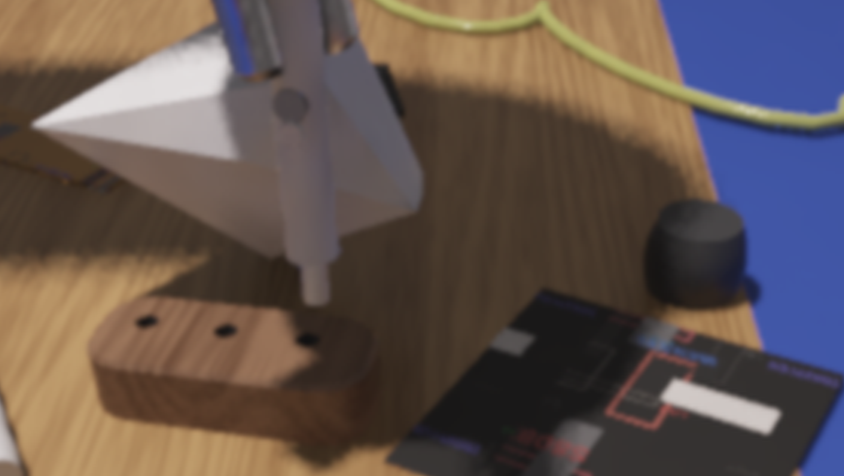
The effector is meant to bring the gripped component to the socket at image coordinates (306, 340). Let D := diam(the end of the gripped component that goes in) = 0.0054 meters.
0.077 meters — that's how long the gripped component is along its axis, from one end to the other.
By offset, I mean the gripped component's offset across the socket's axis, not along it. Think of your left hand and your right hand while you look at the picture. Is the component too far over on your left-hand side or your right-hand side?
It's too far over on the right-hand side.
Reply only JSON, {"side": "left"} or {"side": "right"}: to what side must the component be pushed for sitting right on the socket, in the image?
{"side": "left"}
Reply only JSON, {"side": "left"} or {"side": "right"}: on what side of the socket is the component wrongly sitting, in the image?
{"side": "right"}
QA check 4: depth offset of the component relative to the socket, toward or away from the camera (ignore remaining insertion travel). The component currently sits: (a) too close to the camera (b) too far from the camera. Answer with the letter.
a
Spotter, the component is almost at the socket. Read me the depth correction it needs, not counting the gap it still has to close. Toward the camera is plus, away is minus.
-10.3 mm
